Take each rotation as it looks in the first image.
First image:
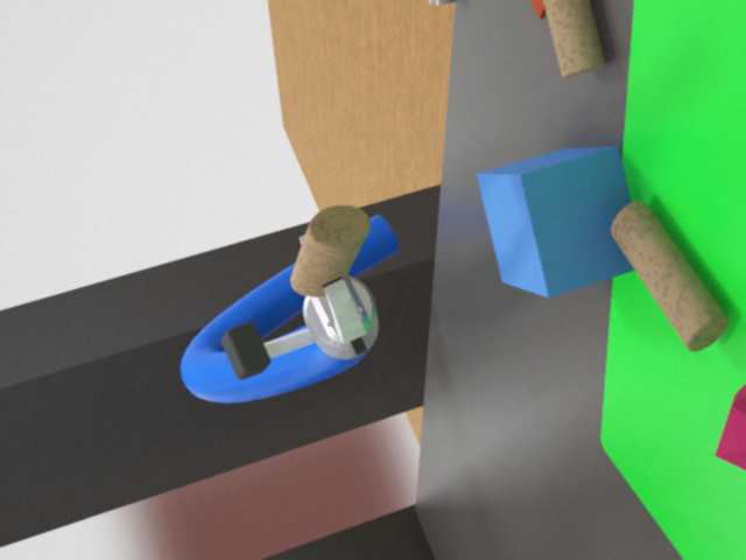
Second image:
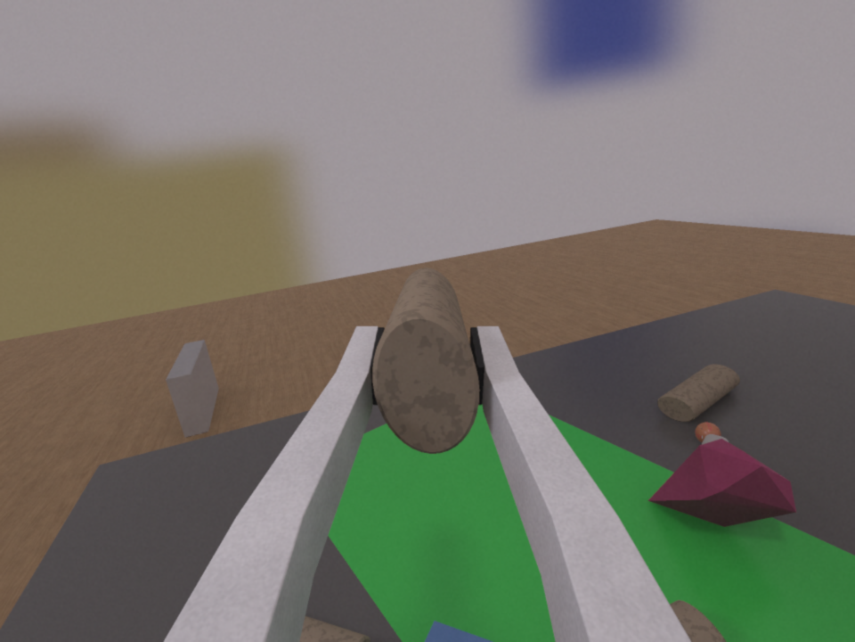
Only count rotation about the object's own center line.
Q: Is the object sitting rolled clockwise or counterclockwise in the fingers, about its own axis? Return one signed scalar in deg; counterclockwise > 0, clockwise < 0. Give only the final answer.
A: -10
